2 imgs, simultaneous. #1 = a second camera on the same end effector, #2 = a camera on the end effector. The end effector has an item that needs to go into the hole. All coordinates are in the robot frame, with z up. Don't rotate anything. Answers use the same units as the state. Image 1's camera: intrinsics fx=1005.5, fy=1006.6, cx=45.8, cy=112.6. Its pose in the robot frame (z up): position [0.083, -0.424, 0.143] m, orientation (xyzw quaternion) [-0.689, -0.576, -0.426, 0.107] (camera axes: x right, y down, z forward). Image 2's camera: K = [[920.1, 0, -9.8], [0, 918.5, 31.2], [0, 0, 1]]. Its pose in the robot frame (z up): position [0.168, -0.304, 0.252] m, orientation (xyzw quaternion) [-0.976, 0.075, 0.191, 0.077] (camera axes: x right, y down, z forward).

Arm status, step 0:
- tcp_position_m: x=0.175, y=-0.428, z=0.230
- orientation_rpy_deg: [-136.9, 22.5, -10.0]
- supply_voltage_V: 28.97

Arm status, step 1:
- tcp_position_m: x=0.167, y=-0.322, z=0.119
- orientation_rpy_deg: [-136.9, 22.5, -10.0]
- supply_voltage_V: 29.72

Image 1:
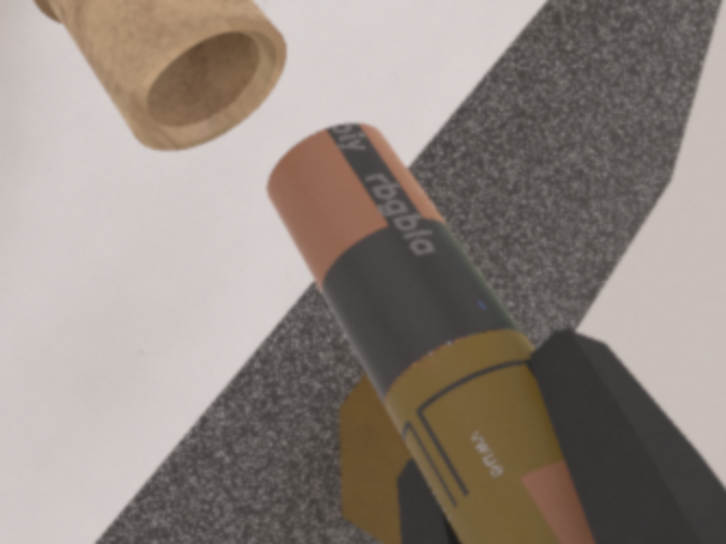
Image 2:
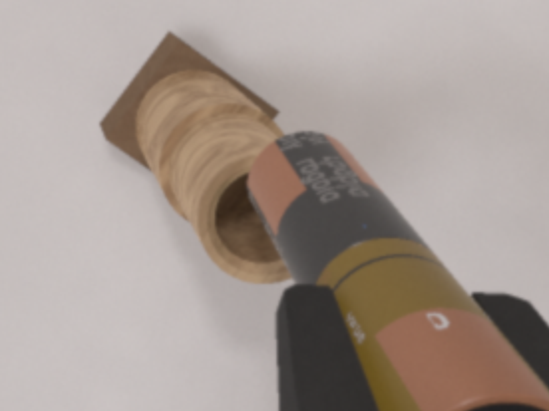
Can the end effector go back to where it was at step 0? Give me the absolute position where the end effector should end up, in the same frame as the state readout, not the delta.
x=0.175, y=-0.428, z=0.230
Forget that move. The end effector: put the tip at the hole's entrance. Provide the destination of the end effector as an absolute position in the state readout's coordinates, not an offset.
x=0.158, y=-0.329, z=0.103
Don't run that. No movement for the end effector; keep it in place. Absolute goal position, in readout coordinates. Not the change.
x=0.167, y=-0.322, z=0.119
